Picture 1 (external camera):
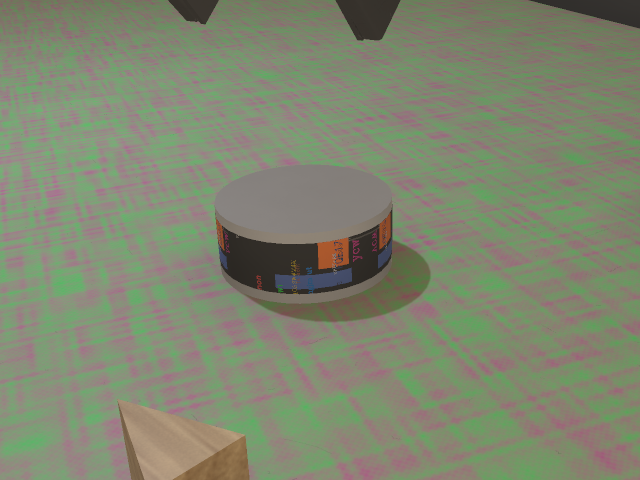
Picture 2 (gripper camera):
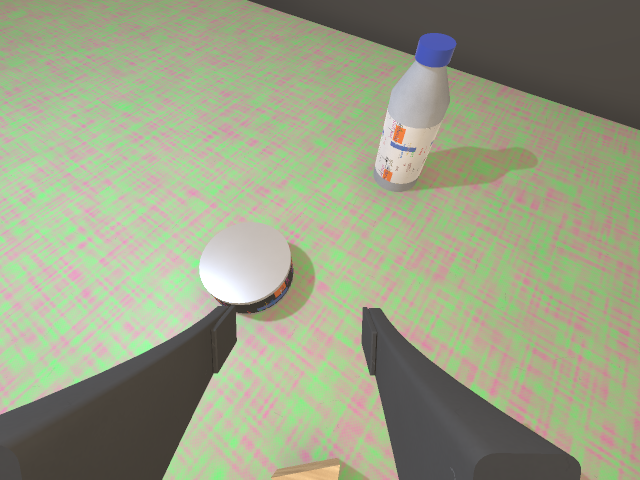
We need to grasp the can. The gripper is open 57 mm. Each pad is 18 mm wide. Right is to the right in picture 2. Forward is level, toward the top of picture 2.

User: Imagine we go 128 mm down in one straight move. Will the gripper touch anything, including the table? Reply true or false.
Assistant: false
